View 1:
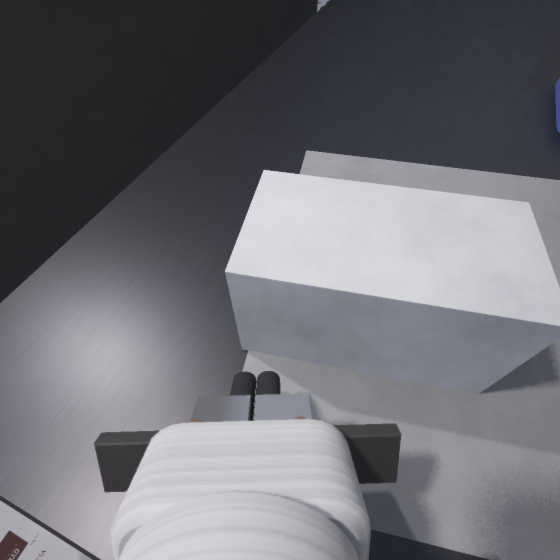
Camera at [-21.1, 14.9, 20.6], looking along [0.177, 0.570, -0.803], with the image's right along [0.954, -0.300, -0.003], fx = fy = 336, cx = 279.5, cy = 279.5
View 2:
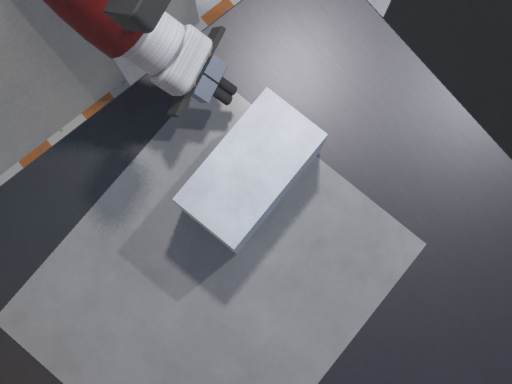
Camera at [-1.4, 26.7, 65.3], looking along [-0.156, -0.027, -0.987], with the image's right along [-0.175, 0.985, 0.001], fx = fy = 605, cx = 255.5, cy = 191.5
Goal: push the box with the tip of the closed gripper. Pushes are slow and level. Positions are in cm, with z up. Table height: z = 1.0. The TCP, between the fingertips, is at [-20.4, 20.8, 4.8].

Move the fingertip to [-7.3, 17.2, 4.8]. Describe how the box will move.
It slides along with almost no turn.

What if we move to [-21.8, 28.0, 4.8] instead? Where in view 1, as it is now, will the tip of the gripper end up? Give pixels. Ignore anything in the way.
[203, 273]

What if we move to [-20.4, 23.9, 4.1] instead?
[242, 331]
